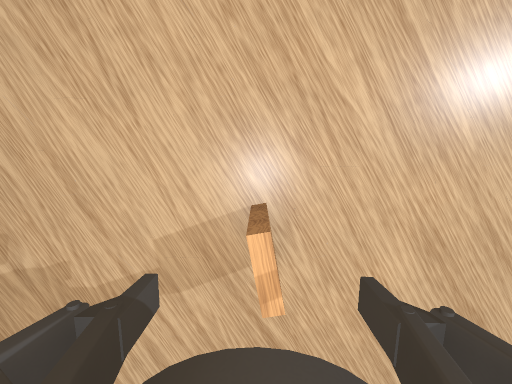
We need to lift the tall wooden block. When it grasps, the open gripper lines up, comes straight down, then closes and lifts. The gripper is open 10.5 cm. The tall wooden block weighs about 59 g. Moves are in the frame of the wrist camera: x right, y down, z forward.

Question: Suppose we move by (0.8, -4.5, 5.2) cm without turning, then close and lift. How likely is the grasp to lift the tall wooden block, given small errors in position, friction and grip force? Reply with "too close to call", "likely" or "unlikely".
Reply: unlikely

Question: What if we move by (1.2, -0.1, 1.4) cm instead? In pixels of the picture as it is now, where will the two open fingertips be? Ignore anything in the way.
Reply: (188, 279) and (369, 282)
